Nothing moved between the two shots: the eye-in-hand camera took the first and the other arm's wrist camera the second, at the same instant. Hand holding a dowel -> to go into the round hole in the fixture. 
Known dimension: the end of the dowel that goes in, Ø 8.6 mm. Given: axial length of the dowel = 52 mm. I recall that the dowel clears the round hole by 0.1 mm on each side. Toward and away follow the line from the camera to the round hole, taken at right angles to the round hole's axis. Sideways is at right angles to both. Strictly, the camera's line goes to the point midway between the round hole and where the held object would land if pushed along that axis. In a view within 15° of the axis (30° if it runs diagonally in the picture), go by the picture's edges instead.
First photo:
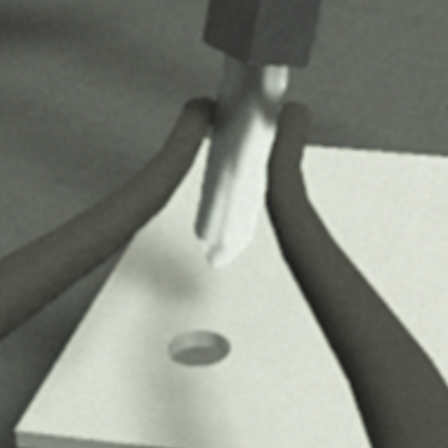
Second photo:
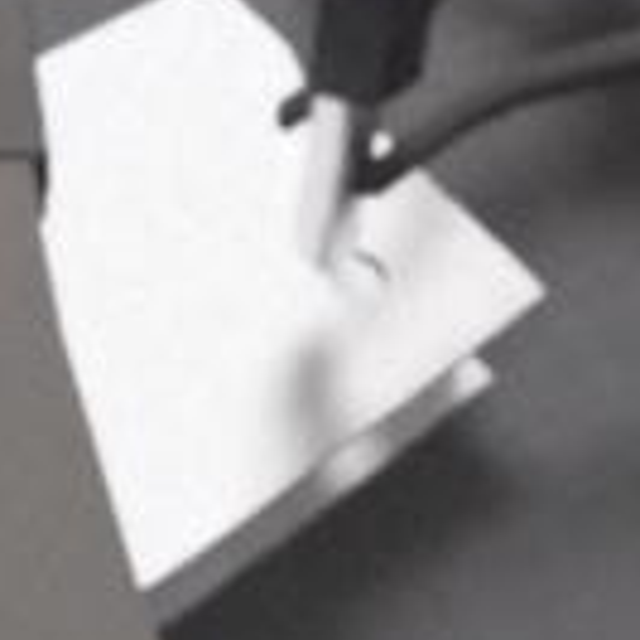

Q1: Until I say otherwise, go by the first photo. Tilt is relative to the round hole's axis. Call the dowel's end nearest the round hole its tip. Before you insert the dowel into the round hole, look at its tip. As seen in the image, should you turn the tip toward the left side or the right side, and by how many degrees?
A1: The right side, 10 degrees
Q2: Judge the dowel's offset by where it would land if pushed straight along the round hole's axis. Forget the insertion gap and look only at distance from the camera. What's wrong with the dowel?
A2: Too far from the camera.
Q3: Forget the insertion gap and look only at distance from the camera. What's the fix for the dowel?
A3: Move it toward the camera.
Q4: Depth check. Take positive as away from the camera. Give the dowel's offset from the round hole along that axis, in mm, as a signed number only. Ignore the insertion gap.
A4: +9.7
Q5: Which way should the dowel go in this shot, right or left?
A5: It should go left.
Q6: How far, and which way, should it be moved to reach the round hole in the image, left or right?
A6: 2.7 mm left
